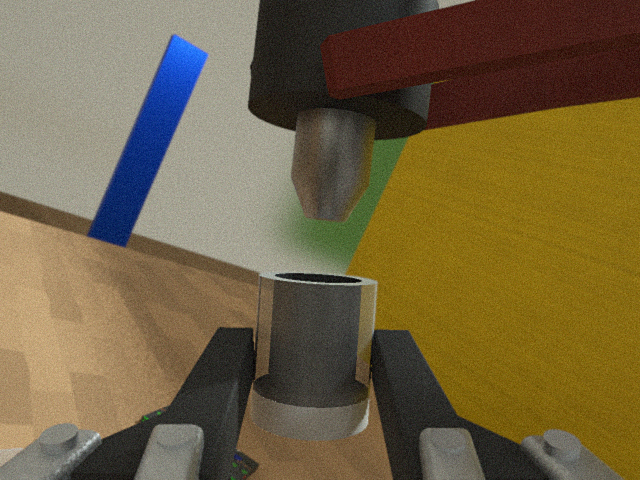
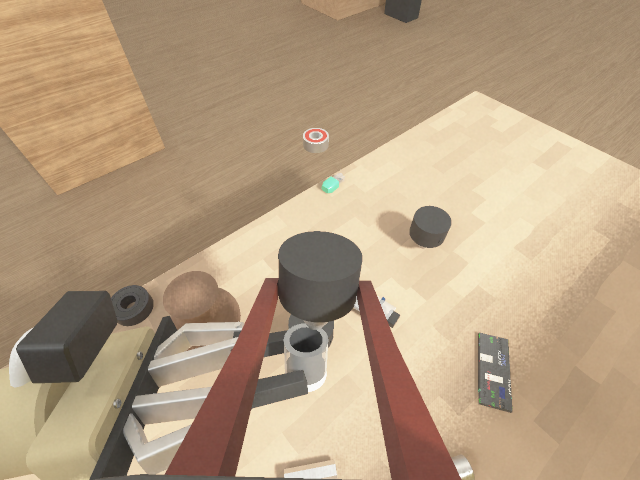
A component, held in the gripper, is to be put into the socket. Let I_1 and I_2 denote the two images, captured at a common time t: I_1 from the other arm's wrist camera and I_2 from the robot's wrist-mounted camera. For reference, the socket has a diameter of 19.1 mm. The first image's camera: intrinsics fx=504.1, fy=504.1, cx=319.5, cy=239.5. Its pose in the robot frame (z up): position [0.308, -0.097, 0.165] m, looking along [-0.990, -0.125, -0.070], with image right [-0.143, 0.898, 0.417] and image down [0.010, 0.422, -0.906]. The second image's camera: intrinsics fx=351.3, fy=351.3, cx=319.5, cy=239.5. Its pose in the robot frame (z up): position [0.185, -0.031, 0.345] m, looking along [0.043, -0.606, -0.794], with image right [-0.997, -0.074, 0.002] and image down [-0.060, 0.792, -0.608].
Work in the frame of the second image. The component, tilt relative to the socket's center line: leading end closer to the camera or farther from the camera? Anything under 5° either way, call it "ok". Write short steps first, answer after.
Leading end at x=315, y=323
30 mm back along its center line: x=318, y=282
If it were straight, that would be at x=316, y=281
The difference has a component of 1.6 px closer to the camera
At about 1.22 px/mm, that's 1.6 / 1.22 = 1.3 mm
Its tail end leans asin(1.3 / 30) = 2° that way, so its leading end points farther from the camera
Answer: ok
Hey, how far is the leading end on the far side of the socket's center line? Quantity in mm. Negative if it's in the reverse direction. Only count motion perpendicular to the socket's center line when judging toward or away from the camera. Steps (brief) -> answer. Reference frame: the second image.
The second image: leading end at x=315, y=323, socket at x=306, y=339
The first image: leading end at x=325, y=219, socket at x=318, y=277
Let g be the gap along the axis, d the offset away from the second image's camera, and s the offset to the right in the second image
s ≈ 5.0 mm
In the second image it looks 8.3 mm out along the axis: 0.68 g + 0.74 d - 0.01 s = 8.3
In the first image it looks 13.3 mm out along the axis: 1.0 g + 0.01 d + 0.09 s = 13.3
Solving: g = 12.9 mm, d = -0.5 mm
Answer: -0.5
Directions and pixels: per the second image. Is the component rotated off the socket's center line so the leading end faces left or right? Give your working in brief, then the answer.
Leading end at x=315, y=323
30 mm back along its center line: x=318, y=282
If it were straight, that would be at x=316, y=281
The difference has a component of 1.9 px right
At about 1.96 px/mm, that's 1.9 / 1.96 = 1.0 mm
Its tail end leans asin(1.0 / 30) = 2° that way, so its leading end points left
Answer: left
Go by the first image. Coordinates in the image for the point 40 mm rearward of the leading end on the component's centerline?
x=344, y=45
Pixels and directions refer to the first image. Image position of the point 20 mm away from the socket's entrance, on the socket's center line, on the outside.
x=324, y=186
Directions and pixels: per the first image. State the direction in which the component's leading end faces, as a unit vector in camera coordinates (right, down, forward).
[-0.11, 0.99, -0.01]
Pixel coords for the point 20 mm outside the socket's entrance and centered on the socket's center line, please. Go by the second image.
x=306, y=313
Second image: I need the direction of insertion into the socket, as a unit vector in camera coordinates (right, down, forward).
[-0.03, 0.85, 0.52]
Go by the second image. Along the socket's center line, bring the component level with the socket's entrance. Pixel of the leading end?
x=314, y=340
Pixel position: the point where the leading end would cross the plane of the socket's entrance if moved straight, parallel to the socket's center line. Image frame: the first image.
x=321, y=275
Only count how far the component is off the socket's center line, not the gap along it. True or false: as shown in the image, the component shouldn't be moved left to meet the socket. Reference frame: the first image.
False
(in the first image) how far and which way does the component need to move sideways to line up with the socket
0.7 mm left
